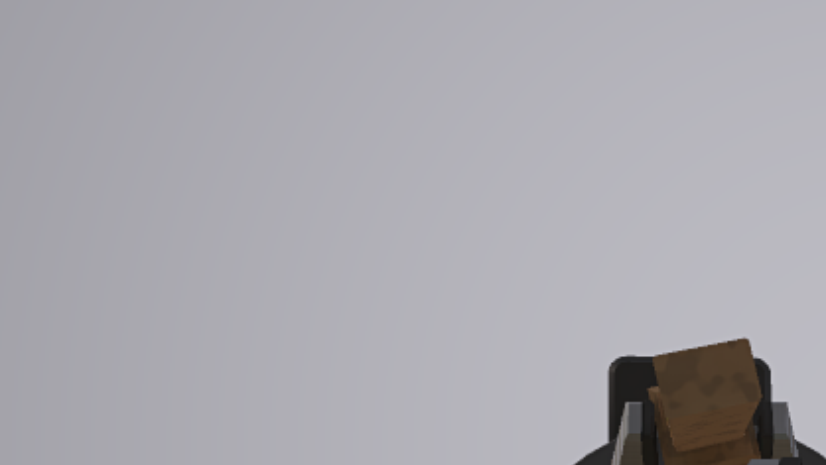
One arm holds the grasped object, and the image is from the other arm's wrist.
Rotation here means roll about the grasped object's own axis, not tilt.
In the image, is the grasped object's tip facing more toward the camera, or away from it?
Toward

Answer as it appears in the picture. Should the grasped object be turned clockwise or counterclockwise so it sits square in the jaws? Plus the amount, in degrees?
Clockwise, 12.1 degrees
